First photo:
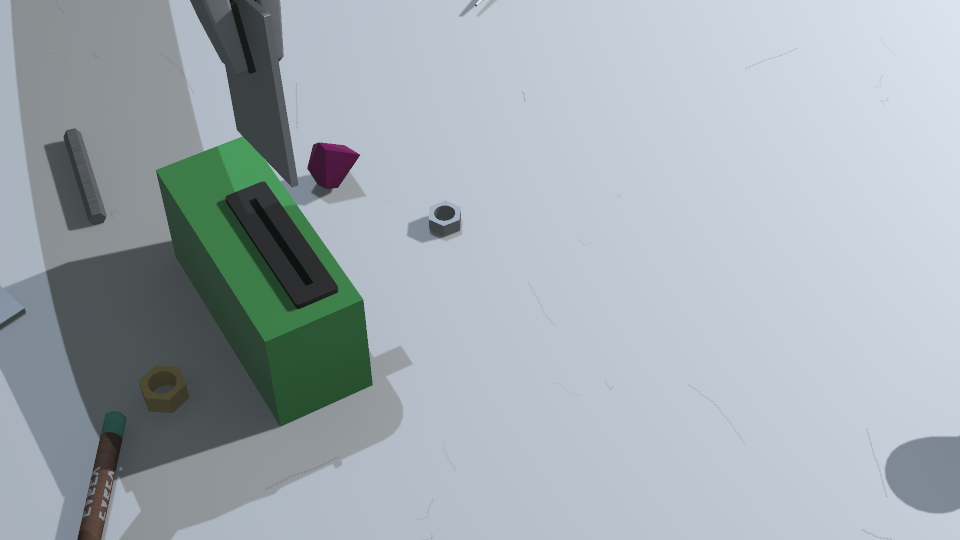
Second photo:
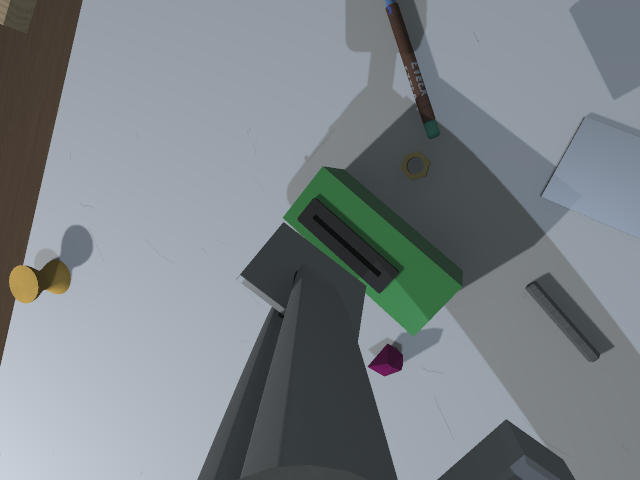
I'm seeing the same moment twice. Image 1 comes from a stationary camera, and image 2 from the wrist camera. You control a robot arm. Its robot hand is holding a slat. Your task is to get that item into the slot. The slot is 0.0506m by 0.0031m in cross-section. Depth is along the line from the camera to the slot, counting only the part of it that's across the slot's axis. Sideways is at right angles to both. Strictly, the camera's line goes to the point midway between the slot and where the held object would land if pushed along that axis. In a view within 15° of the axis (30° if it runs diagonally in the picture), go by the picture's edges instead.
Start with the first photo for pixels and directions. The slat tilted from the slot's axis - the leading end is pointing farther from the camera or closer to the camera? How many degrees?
Closer, 15°

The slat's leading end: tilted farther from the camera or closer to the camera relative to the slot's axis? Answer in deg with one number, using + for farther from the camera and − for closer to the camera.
-15

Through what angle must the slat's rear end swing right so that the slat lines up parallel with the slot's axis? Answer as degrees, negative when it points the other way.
1

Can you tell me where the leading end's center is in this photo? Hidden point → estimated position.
(266, 157)

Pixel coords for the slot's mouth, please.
(280, 240)

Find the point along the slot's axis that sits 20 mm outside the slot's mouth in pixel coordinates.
(274, 203)

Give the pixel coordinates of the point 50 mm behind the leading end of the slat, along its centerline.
(244, 28)

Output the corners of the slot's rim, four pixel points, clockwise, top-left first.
(248, 200), (255, 197), (313, 282), (305, 286)

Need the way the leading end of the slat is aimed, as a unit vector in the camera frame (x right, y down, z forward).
[0.08, 0.83, 0.55]

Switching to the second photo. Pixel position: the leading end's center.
(323, 255)

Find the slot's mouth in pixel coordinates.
(346, 245)

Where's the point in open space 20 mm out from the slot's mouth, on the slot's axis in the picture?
(336, 249)

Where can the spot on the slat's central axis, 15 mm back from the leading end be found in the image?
(318, 267)

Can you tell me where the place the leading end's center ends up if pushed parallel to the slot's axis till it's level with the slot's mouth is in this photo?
(346, 244)

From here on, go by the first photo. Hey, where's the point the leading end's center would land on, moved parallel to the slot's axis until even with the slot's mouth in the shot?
(280, 241)
